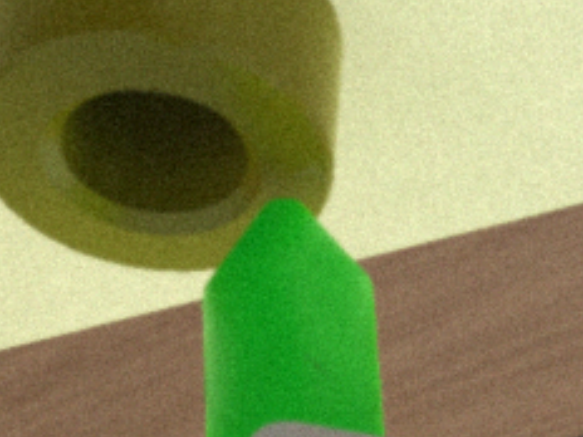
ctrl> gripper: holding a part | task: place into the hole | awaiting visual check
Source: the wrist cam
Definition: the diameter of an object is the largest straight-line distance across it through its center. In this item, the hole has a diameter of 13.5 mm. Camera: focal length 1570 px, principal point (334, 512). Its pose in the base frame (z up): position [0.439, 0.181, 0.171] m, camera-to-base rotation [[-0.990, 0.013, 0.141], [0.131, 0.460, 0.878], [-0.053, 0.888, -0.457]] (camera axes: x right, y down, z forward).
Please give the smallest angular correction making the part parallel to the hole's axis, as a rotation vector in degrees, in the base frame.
[4, 6, 0]
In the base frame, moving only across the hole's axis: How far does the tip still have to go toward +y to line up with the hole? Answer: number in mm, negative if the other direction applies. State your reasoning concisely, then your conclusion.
Move to the right ≈ -9.6 mm, along [-0.96, 0.26, 0.00]
Move away from the viewer ≈ -0.4 mm, along [0.26, 0.96, 0.00]
y: -9.6 × 0.26 + -0.4 × 0.96 = -2.9 mm
=> -2.9
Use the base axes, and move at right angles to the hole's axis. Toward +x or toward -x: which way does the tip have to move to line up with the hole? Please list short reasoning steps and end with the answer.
Move to the right ≈ -9.6 mm, along [-0.96, 0.26, 0.00]
Move away from the viewer ≈ -0.4 mm, along [0.26, 0.96, 0.00]
x: -9.6 × -0.96 + -0.4 × 0.26 = 9.1 mm
=> +x
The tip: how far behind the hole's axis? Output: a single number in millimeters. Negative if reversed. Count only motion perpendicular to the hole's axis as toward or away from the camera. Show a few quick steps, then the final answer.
Tip at (283, 210), hole at (152, 167)
Gap along the axis ≈ 2.0 mm
Pushed straight in, it lands at (285, 188)
Its miss has a component of 3.5 px away from the viewer
Scale that way ≈ 8.93 px/mm
Offset = 3.5 / 8.93 = 0.4 mm
=> 0.4
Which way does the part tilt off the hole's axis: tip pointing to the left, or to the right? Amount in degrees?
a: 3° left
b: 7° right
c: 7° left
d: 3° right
c
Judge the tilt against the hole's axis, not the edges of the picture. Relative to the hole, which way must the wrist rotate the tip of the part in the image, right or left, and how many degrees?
Right, 7 degrees
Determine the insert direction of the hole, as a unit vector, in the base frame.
[0.00, 0.00, -1.00]
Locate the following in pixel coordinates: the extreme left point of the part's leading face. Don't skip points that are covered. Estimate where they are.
(261, 210)
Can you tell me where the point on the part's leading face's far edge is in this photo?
(281, 223)
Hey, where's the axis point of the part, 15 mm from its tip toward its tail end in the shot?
(293, 395)
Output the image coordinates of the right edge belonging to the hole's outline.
(246, 179)
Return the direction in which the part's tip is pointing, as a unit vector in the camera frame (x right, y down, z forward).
[-0.06, -0.91, 0.41]
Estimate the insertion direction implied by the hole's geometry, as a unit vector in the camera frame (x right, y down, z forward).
[0.05, -0.89, 0.46]
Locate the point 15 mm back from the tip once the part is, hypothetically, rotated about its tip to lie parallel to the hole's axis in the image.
(268, 389)
